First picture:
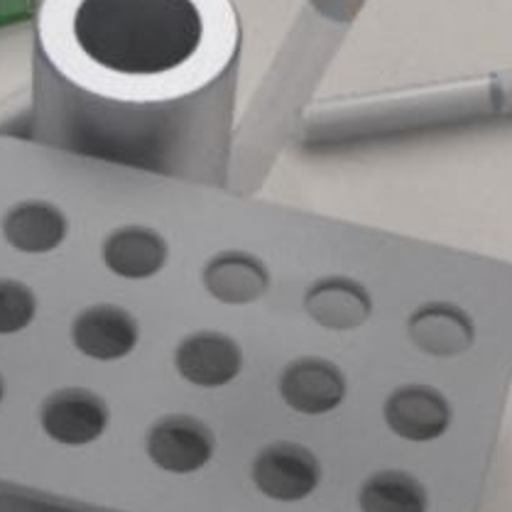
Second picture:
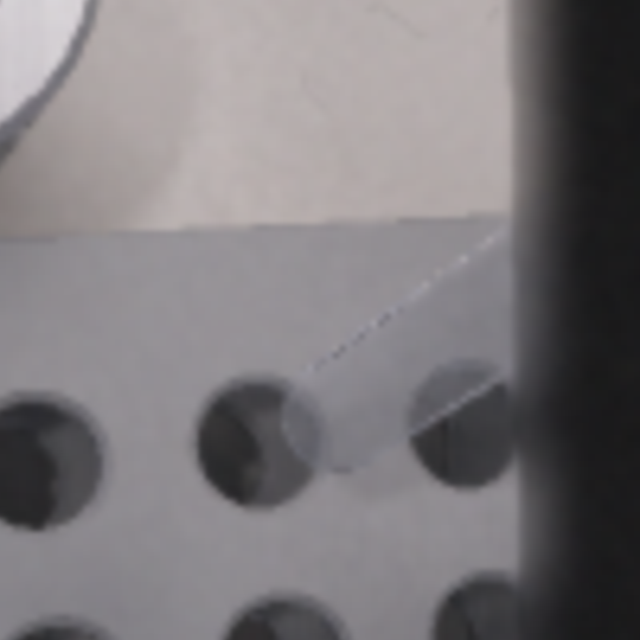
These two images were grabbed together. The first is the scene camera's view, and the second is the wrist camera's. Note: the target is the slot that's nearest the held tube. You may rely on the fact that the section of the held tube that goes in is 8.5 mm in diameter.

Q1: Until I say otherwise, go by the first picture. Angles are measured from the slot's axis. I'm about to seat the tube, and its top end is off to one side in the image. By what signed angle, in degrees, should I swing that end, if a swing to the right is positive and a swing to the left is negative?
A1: -18°
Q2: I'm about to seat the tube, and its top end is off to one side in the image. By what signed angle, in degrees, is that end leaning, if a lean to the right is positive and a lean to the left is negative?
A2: 18°
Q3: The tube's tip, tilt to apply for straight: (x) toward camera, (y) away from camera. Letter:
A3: y
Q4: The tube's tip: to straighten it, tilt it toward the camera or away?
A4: Away, by 10°.
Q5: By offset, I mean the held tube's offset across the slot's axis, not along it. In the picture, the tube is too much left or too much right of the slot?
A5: Too much left
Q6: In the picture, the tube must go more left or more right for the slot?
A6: More right
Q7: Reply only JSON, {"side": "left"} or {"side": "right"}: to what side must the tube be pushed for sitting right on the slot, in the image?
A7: {"side": "right"}
